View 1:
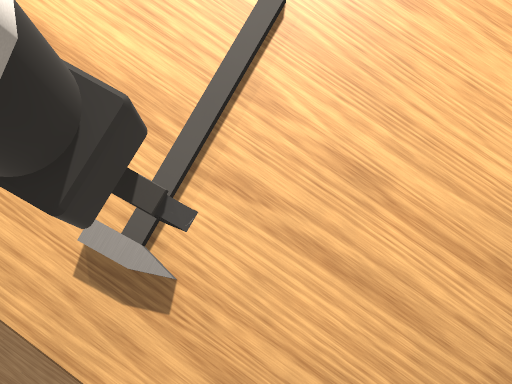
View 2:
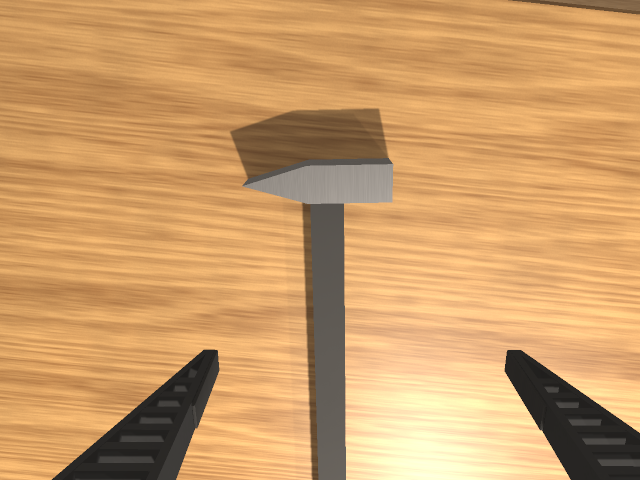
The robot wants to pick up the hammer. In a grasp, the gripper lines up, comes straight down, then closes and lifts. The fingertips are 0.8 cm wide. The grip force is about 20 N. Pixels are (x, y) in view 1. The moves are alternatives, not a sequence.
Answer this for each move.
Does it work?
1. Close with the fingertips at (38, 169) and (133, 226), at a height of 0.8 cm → No
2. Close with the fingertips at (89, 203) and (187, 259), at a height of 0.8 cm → Yes
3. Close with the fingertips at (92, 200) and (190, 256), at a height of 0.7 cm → Yes
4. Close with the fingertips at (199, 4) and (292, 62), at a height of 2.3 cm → No
